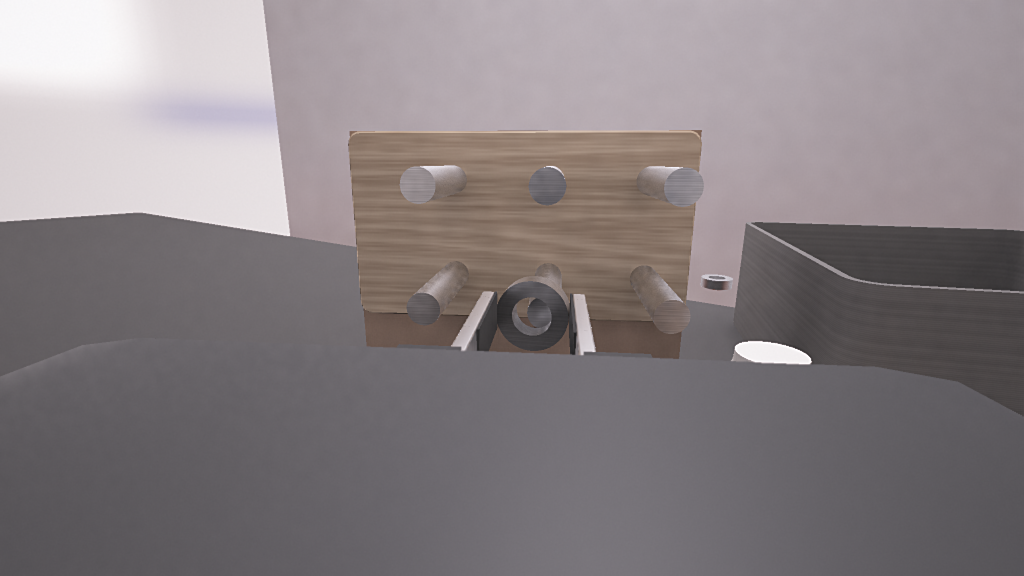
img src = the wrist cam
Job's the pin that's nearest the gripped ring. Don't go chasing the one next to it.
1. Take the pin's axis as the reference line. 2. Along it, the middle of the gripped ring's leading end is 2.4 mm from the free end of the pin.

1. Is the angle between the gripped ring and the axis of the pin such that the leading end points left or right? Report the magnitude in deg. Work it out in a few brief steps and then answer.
Leading end at (535, 309)
10 mm back along its center line: (530, 319)
If it were straight, that would be at (533, 319)
The difference has a component of 3.7 px left
At about 3.28 px/mm, that's 3.7 / 3.28 = 1.1 mm
Its back end leans asin(1.1 / 10) = 6° that way, so its leading end points right
=> Right, 6°

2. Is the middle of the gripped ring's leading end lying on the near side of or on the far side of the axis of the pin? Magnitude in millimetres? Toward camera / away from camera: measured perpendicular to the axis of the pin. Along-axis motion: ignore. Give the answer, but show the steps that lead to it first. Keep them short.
Leading end at (535, 309), pin at (544, 313)
Gap along the axis ≈ 2.4 mm
Pushed straight on, it lands at (535, 307)
Its miss has a component of 4.2 px to the near side
Scale that way ≈ 2.89 px/mm
Offset = 4.2 / 2.89 = 1.5 mm
=> Near side, 1.5 mm
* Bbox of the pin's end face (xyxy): [527, 296, 562, 329]
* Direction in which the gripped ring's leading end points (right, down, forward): [0.21, -0.25, 0.95]
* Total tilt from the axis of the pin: 6°
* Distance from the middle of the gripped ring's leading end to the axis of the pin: 3.4 mm
